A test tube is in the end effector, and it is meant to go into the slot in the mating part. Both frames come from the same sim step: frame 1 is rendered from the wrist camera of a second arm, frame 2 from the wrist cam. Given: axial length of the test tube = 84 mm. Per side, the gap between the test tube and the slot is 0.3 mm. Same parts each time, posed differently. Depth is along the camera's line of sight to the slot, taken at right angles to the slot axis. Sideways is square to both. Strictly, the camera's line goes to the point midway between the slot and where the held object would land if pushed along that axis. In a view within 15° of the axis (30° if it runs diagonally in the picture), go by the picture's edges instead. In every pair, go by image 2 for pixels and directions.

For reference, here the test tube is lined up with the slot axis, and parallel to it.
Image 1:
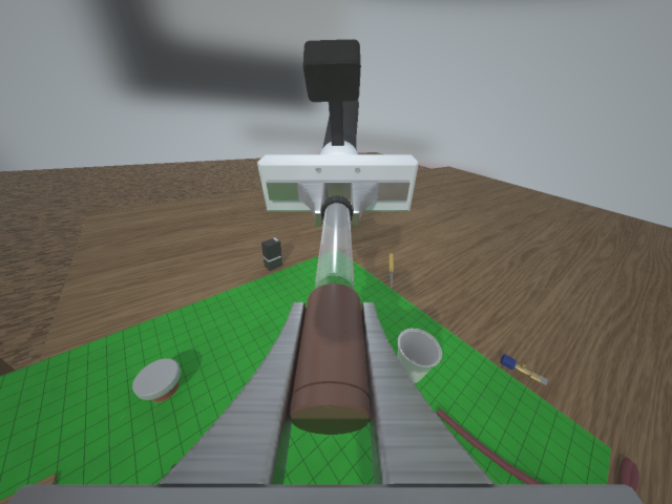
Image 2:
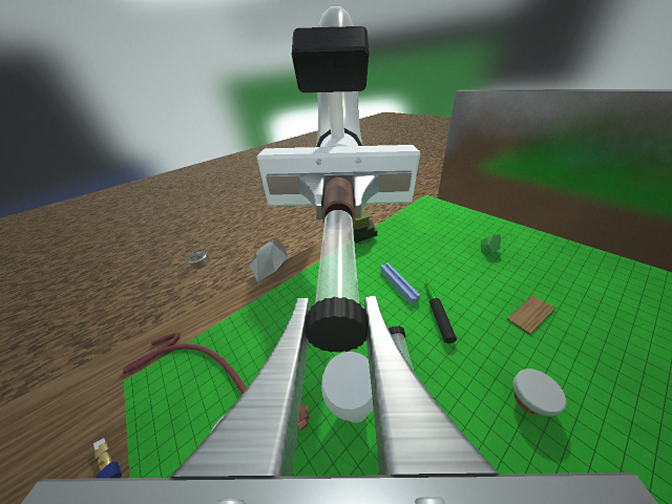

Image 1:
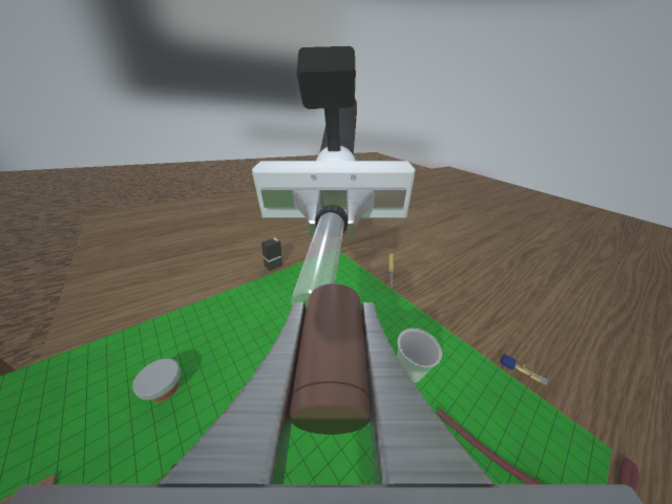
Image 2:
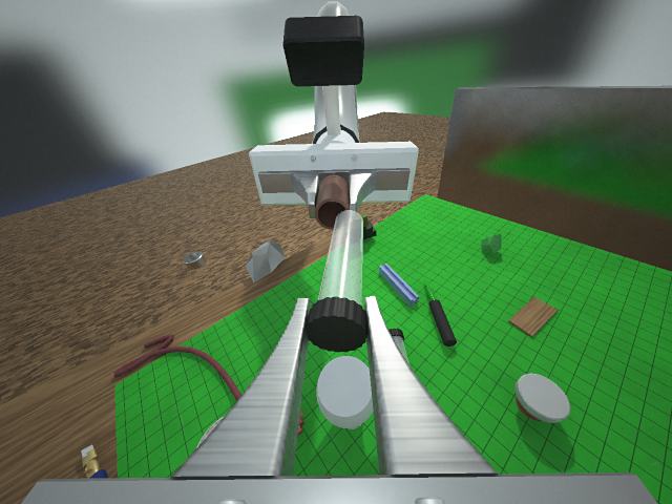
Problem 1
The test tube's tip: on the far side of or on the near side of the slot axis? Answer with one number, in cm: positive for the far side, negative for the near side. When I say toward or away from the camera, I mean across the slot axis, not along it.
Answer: 0.43
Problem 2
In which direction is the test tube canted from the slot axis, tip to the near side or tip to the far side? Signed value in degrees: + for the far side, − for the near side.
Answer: 0
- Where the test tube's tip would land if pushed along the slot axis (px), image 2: (349,220)
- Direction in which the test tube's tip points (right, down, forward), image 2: [0.09, -0.60, 0.80]

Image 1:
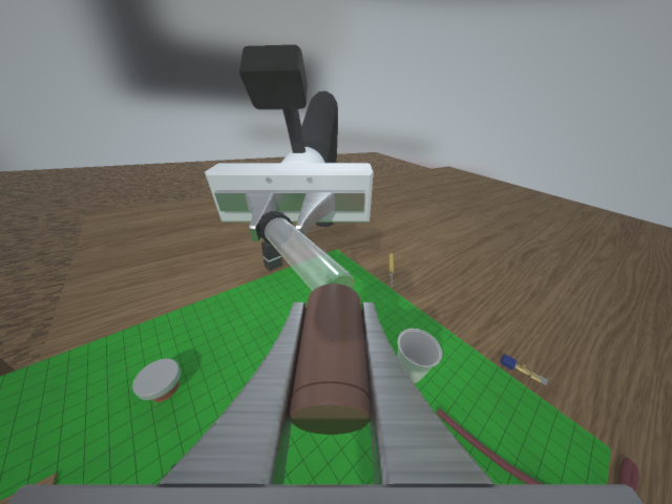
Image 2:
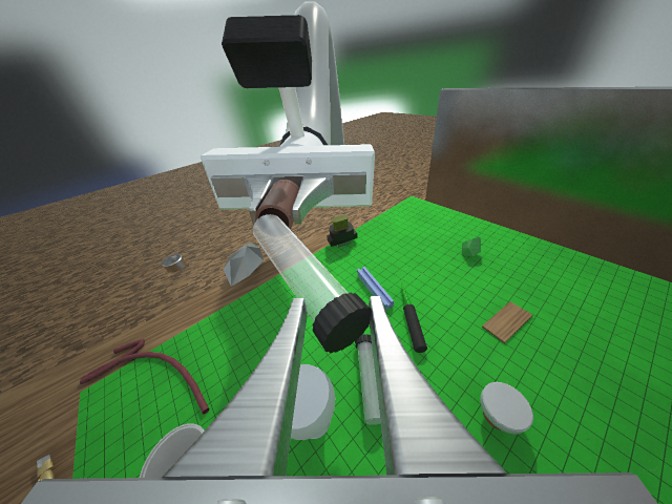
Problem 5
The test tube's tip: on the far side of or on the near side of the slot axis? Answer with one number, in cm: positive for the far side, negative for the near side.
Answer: 0.13
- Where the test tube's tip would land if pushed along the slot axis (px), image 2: (270,222)
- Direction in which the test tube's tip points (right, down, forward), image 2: [-0.57, -0.53, 0.63]

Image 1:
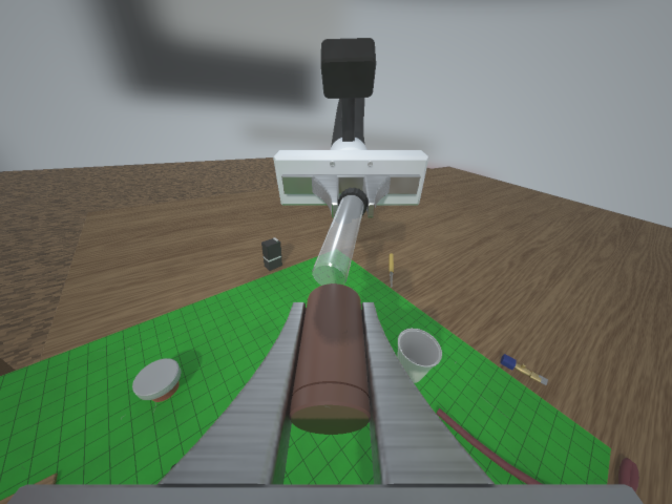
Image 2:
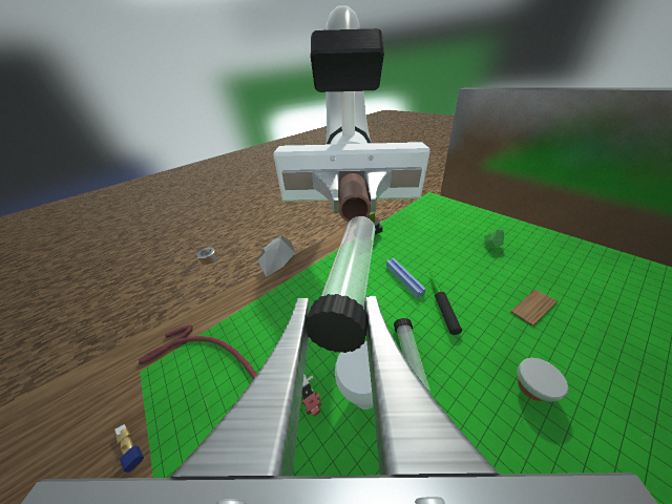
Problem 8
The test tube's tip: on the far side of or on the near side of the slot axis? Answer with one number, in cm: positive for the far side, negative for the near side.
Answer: 0.40
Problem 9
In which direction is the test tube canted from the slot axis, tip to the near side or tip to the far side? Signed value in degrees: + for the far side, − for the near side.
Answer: 6
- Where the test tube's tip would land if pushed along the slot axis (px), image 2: (359,213)
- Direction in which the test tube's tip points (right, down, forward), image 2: [0.19, -0.54, 0.82]
